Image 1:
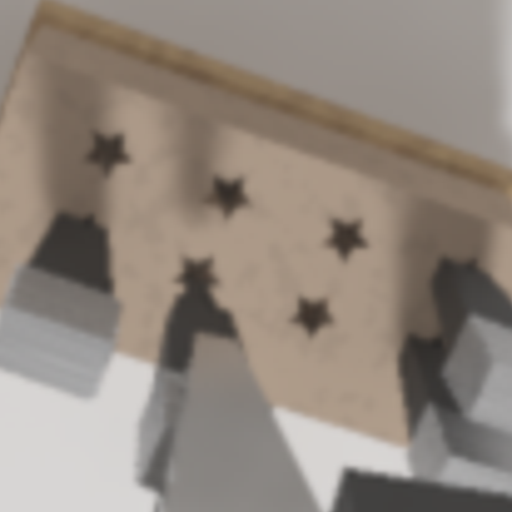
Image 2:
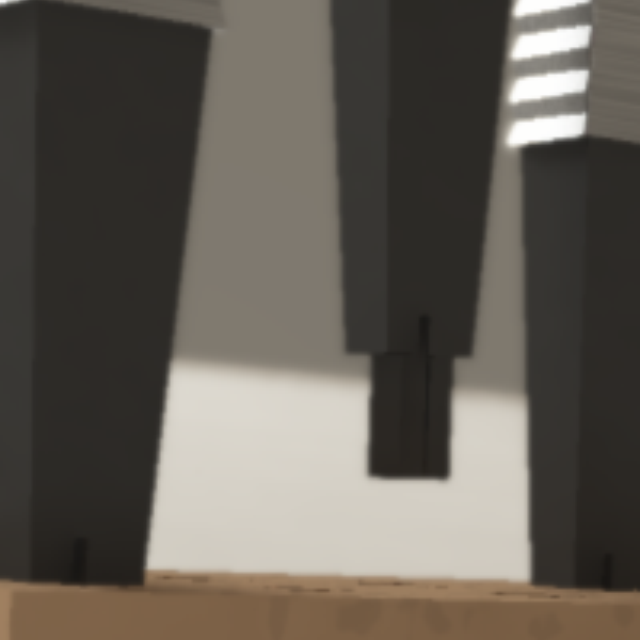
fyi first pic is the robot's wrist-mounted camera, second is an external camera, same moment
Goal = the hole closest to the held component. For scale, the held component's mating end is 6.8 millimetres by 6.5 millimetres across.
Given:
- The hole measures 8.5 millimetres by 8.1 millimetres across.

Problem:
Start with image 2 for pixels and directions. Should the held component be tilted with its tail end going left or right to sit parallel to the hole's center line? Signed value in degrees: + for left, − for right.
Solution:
-1
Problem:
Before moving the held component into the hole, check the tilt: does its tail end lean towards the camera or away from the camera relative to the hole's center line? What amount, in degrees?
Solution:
Towards, 1°
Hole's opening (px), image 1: [196, 275]
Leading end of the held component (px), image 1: [196, 293]
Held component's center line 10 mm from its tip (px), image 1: [198, 316]
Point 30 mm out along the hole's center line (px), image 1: [198, 343]
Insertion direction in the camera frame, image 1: [-0.01, -0.19, 0.98]
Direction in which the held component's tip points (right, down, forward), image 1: [-0.03, -0.20, 0.98]
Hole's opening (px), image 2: [401, 584]
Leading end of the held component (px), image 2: [404, 479]
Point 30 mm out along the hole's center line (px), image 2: [421, 200]
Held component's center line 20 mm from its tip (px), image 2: [413, 223]
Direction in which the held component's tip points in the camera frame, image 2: [-0.03, 1.00, 0.04]
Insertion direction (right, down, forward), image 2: [-0.05, 1.00, 0.03]
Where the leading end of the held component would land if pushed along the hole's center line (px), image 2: [399, 584]
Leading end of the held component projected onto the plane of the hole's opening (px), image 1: [196, 276]
